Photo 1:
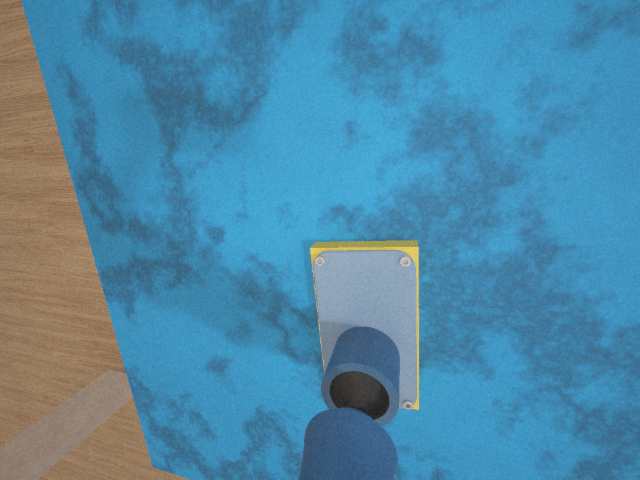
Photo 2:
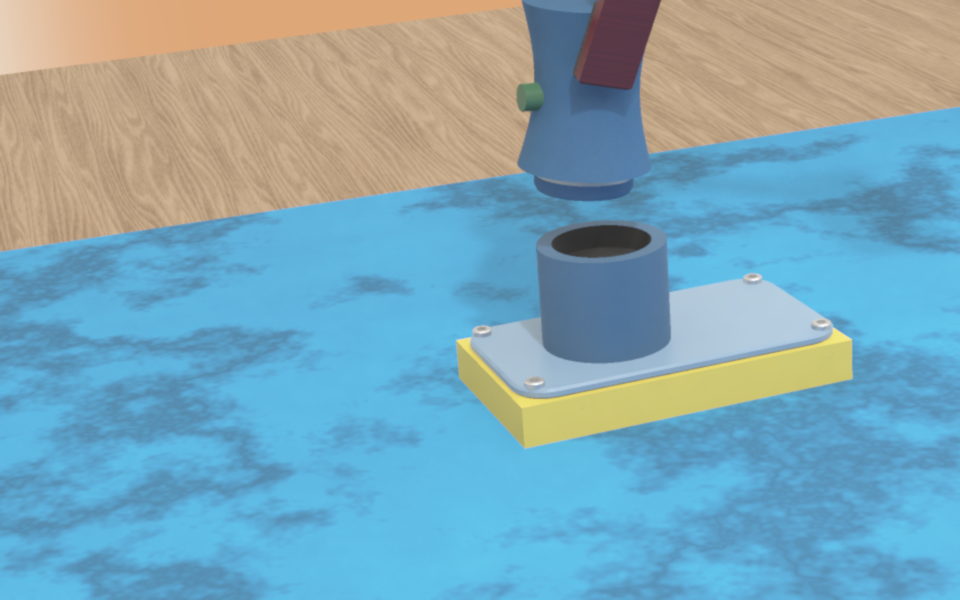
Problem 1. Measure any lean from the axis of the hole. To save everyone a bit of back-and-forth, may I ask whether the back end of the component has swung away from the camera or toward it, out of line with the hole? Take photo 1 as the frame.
Toward
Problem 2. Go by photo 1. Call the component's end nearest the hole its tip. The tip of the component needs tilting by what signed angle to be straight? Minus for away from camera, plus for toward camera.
+5°
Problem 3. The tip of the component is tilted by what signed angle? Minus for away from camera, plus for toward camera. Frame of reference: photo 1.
-5°
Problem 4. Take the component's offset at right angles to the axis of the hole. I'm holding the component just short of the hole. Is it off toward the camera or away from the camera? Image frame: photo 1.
It's off away from the camera.
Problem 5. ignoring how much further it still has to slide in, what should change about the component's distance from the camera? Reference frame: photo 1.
make it closer
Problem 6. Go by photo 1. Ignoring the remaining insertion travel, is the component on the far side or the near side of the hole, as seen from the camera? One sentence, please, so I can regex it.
It is on the far side.
